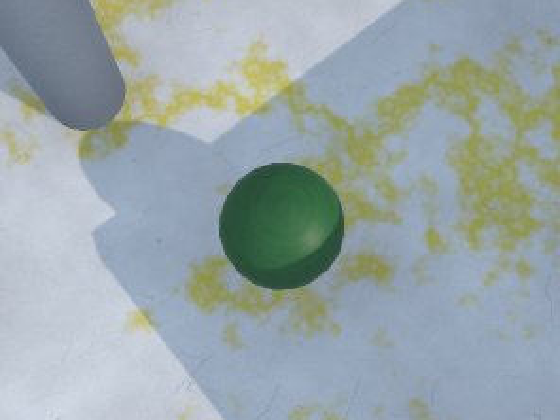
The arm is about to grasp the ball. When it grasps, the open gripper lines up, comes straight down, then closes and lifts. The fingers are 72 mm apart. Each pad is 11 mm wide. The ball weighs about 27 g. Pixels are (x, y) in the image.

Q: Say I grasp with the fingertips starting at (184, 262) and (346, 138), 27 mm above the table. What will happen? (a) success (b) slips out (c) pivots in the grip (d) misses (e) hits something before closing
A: a
